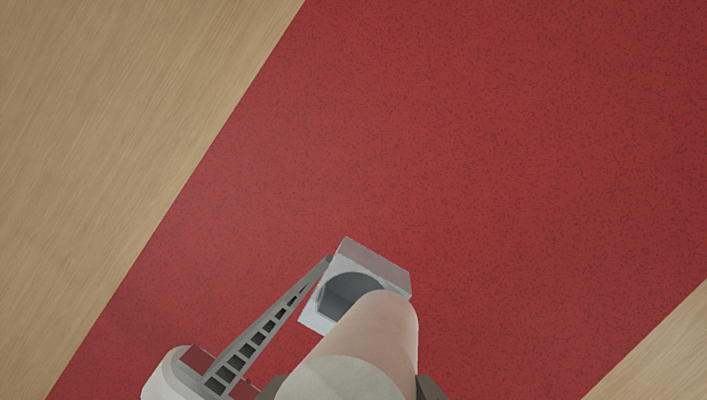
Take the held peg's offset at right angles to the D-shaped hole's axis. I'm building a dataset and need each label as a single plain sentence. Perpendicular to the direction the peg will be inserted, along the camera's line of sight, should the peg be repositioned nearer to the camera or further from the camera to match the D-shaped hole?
It should be repositioned nearer to the camera.
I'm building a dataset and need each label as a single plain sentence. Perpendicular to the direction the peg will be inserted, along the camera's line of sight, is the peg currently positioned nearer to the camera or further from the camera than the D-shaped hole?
It is positioned further from the camera.
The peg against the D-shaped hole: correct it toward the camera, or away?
toward the camera
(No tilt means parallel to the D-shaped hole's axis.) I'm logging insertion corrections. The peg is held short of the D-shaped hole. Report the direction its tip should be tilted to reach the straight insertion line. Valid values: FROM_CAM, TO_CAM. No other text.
TO_CAM
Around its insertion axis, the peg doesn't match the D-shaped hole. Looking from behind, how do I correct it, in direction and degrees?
Clockwise by 16°
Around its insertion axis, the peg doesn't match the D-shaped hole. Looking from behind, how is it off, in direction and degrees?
Counter-clockwise by 16°
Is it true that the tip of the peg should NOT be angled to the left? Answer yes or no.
no
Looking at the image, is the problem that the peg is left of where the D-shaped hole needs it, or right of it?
It's right of it.
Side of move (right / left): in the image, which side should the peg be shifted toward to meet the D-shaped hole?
Left
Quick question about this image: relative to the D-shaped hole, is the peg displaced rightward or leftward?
It's displaced rightward.
